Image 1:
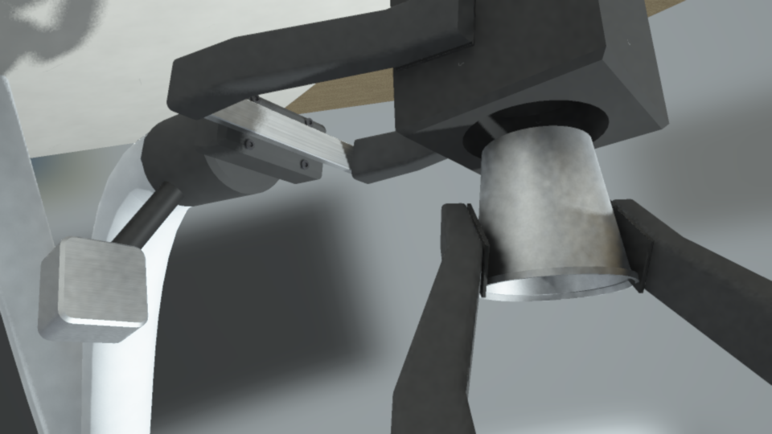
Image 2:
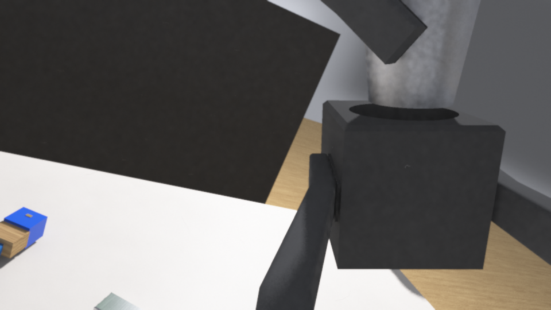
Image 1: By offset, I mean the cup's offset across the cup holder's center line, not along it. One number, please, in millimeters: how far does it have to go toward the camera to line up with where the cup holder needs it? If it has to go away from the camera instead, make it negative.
+2.8 mm
